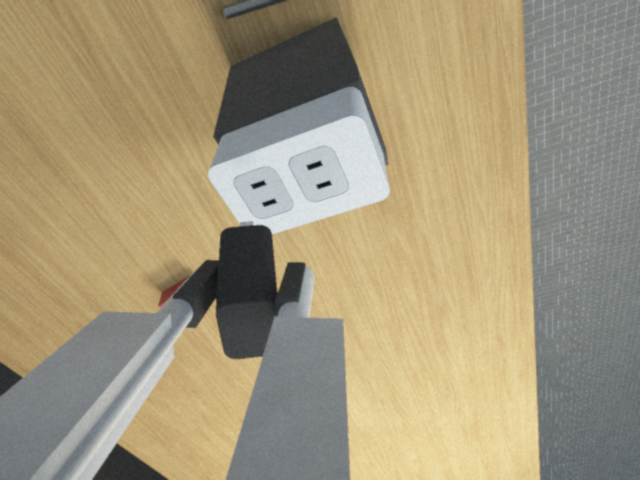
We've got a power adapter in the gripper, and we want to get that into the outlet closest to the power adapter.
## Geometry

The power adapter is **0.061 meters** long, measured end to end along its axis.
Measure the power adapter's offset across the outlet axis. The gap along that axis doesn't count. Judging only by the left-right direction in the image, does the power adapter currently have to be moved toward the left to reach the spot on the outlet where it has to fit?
No
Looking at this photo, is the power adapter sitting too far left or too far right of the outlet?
It's sitting too far left.
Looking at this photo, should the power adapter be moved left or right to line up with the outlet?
It should be moved right.
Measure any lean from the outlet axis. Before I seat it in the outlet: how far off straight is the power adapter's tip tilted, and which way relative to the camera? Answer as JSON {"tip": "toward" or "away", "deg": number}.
{"tip": "away", "deg": 6}
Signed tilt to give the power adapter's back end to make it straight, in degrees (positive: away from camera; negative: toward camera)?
+6°
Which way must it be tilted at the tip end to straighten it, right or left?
right
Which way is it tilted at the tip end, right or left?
left
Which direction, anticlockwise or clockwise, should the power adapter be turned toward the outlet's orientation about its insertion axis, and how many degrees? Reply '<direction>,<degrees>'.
anticlockwise,22
